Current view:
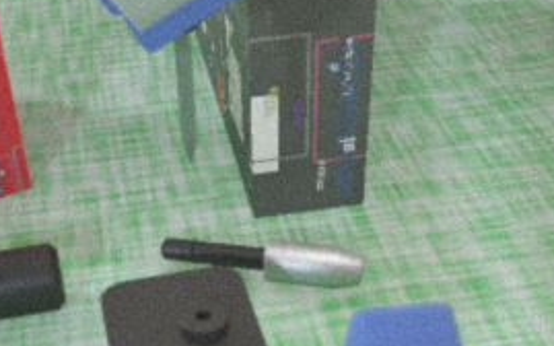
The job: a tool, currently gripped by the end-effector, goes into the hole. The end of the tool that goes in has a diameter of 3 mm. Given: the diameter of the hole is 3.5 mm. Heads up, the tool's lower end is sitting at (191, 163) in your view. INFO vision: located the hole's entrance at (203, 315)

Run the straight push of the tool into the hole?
Yes. It's lined up and straight, so slide it straight in.
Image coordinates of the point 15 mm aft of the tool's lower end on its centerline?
(185, 92)
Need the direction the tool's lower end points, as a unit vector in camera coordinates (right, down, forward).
[0.06, 0.73, 0.68]
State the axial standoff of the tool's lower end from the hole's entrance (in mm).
38
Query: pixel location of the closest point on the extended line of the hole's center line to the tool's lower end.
(191, 164)
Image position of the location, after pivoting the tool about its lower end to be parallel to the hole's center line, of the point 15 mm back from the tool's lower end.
(185, 91)
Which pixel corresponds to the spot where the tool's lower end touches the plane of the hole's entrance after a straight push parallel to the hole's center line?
(202, 314)
